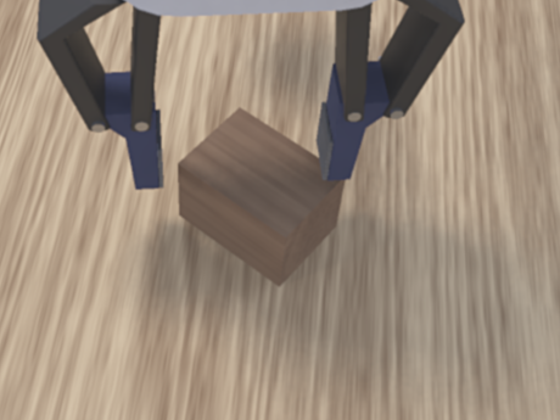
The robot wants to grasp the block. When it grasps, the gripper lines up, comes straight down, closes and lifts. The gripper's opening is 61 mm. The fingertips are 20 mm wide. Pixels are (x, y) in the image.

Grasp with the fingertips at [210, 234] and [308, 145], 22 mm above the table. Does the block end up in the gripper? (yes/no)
yes
